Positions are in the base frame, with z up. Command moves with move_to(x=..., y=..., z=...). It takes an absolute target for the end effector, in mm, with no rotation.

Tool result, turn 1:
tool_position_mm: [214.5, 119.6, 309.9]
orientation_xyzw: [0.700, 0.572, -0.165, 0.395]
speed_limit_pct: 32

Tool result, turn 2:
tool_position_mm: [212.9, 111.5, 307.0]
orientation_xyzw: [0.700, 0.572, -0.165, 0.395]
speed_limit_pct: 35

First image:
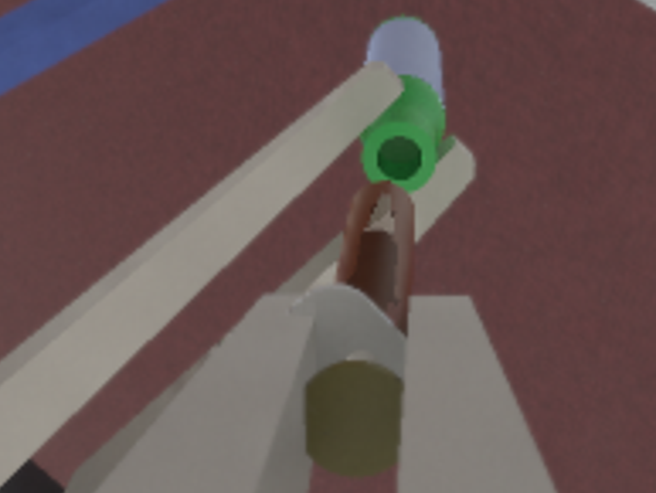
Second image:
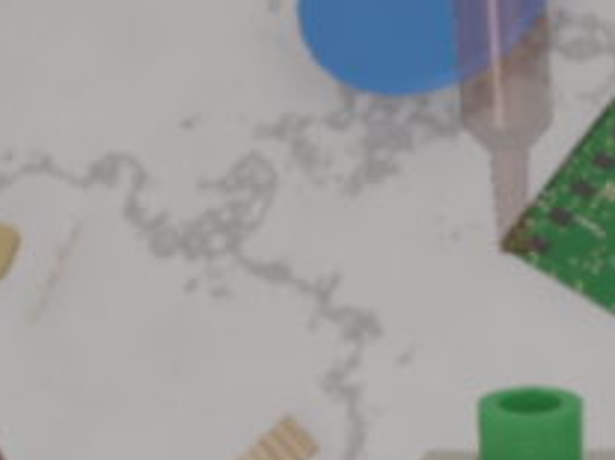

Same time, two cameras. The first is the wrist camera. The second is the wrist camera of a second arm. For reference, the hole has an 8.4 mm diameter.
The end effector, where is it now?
[212.9, 111.5, 307.0]
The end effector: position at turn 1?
[214.5, 119.6, 309.9]
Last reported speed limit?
35%
